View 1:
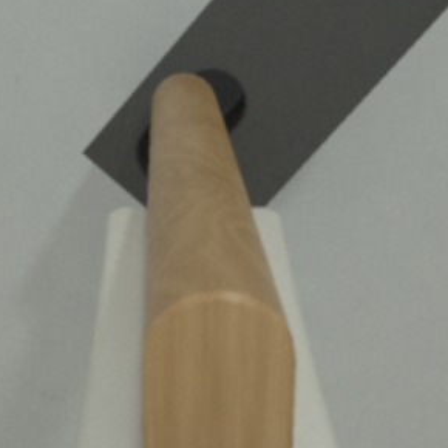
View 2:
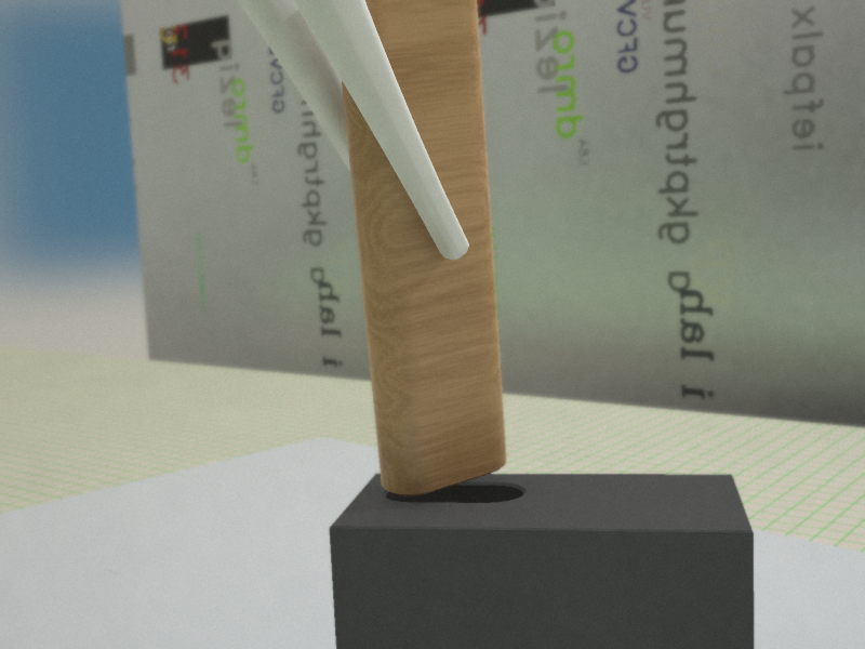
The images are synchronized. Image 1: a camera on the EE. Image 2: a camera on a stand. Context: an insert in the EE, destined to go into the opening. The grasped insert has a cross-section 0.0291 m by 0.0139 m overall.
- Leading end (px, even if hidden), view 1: (183, 137)
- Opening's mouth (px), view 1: (190, 128)
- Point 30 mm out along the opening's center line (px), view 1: (179, 154)
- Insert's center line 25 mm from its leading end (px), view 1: (187, 173)
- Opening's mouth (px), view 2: (454, 491)
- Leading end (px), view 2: (445, 473)
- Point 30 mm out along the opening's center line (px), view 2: (447, 353)
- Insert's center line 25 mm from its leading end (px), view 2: (435, 362)
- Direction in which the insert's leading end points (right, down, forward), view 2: [0.08, 0.96, 0.26]
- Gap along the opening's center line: 4 mm
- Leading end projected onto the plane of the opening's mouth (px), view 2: (445, 491)
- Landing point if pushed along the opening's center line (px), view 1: (185, 134)
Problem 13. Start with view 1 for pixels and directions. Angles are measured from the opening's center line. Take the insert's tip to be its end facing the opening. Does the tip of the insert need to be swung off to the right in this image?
Yes.
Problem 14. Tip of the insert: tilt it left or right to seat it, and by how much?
Right by 6°
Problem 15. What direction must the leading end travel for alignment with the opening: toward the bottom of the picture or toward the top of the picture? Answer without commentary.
Up
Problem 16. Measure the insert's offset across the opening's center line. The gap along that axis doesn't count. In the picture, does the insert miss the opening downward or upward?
It misses downward in the picture.
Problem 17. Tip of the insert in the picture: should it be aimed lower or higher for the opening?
lower
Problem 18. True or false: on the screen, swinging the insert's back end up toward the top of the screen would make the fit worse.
False
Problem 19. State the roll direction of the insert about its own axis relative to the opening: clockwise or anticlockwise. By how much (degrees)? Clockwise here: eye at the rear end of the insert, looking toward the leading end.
40 degrees anticlockwise
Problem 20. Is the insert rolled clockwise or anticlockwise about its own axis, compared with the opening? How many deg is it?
40 degrees anticlockwise
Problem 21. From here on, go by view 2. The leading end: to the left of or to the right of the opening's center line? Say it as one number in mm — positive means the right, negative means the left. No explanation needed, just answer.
-2
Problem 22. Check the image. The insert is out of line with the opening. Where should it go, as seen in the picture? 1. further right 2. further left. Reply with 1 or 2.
1
